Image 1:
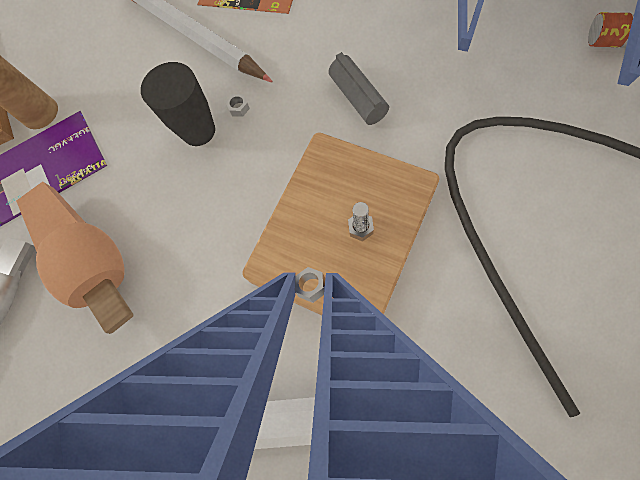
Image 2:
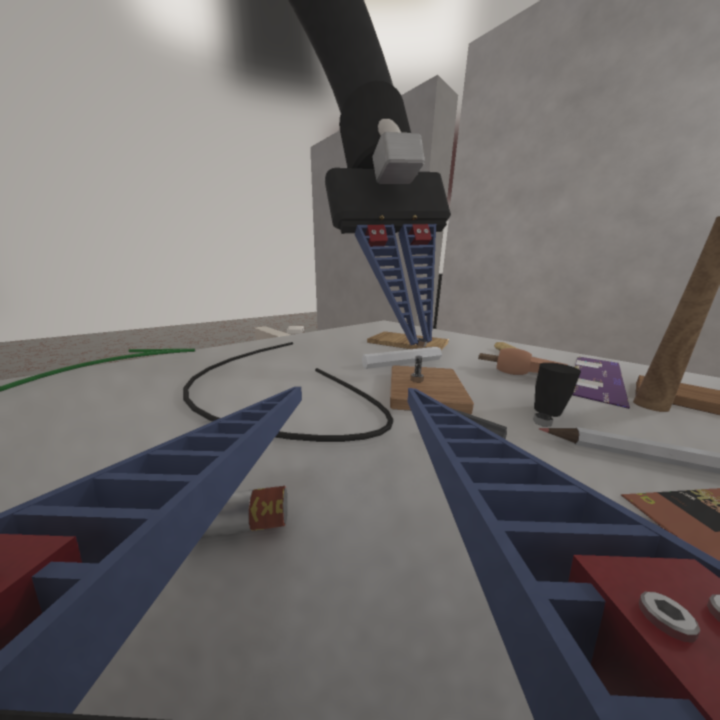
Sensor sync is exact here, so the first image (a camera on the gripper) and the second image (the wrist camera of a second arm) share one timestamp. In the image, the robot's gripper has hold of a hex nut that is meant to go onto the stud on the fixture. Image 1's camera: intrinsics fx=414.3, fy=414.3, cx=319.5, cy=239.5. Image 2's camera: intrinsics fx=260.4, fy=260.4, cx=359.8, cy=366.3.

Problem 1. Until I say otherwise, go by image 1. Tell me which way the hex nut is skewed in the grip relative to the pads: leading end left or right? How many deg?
12° right
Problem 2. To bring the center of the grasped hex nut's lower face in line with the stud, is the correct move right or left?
Right
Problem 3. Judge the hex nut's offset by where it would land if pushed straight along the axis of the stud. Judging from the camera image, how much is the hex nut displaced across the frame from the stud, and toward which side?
22 mm toward the left
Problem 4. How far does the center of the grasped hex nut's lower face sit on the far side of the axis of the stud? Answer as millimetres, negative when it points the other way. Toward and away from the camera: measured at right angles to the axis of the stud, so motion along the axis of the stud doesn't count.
-25
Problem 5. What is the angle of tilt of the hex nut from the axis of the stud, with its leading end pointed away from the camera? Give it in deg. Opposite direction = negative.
-12
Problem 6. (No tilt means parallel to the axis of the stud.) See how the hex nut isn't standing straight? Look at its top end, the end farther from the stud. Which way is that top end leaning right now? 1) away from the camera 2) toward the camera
1
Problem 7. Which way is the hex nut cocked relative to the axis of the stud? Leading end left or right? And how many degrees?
6° right
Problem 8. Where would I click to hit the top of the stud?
(360, 209)
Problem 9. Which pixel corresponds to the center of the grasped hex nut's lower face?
(312, 287)
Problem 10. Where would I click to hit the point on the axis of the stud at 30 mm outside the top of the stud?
(360, 169)
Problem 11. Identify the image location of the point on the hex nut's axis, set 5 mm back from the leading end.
(308, 282)
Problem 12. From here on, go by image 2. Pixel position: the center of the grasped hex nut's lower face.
(420, 344)
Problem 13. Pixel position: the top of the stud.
(419, 356)
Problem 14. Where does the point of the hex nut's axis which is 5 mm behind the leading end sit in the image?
(421, 339)
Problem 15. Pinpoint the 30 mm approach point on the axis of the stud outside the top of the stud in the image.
(422, 319)
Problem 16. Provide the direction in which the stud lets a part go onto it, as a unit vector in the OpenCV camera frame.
[-0.02, 0.94, 0.33]
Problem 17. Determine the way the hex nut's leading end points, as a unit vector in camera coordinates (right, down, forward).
[-0.20, 0.87, 0.45]
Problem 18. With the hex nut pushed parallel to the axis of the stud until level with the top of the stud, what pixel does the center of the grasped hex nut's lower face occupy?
(419, 346)
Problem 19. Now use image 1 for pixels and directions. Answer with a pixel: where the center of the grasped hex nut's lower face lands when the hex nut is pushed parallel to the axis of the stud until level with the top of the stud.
(312, 288)
